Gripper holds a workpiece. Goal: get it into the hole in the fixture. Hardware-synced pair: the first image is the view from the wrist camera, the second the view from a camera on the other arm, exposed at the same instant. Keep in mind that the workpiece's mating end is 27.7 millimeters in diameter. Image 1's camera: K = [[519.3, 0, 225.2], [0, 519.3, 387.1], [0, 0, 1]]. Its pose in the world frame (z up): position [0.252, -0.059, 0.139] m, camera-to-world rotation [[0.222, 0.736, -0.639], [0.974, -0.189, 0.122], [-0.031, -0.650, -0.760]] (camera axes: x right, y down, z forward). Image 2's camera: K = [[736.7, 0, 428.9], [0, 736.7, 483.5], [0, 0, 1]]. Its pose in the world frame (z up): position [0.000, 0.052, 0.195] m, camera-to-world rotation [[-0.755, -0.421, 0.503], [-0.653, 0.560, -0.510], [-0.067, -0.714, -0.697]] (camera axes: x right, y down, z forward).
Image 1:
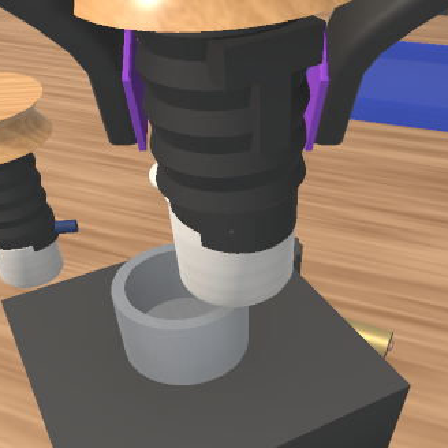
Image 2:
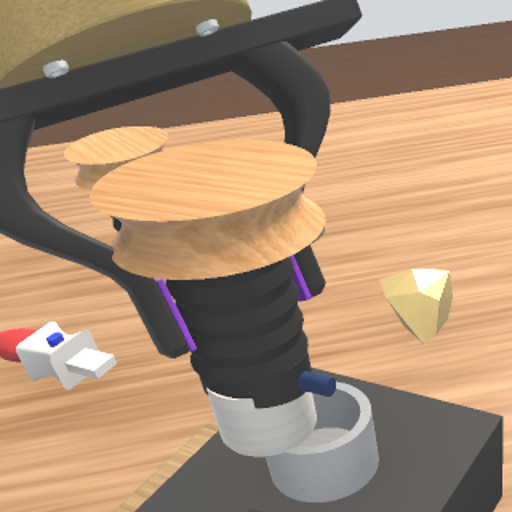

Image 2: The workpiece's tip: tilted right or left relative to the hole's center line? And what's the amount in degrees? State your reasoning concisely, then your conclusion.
Tip at (269, 427)
50 mm back along its center line: (228, 264)
If it were straight, that would be at (224, 269)
The difference has a component of 4.2 px right
At about 4.19 px/mm, that's 4.2 / 4.19 = 1.0 mm
Its back end leans asin(1.0 / 50) = 1° that way, so its tip points left
=> left, 1 degree
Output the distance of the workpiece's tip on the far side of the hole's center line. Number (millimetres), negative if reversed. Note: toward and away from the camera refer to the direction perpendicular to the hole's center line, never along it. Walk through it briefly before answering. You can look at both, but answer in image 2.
Image 2: tip at (269, 427), hole at (314, 415)
Image 1: tip at (236, 270), hole at (179, 282)
Let g be the gap along the axis, d the offset away from image 2's camera, and s the offset to the right in image 2
s ≈ -13.4 mm
In image 2 it looks -0.8 mm out along the axis: 0.79 g + 0.61 d + 0.02 s = -0.8
In image 1 it looks 1.3 mm out along the axis: 0.79 g - 0.54 d + 0.28 s = 1.3
Solving: g = 3.1 mm, d = -4.9 mm
=> -4.9
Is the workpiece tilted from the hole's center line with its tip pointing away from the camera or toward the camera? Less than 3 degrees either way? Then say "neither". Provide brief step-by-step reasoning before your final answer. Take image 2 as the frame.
Tip at (269, 427)
50 mm back along its center line: (228, 264)
If it were straight, that would be at (224, 269)
The difference has a component of 3.8 px away from the camera
At about 1.89 px/mm, that's 3.8 / 1.89 = 2.0 mm
Its back end leans asin(2.0 / 50) = 2° that way, so its tip points toward the camera
=> neither
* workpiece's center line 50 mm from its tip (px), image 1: (222, 37)
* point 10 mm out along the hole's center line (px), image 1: (175, 248)
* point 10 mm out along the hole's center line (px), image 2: (308, 388)
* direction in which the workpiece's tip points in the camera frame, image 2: [0.06, 0.74, 0.67]
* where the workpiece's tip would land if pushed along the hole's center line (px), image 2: (272, 435)
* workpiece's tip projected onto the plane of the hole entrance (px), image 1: (236, 280)
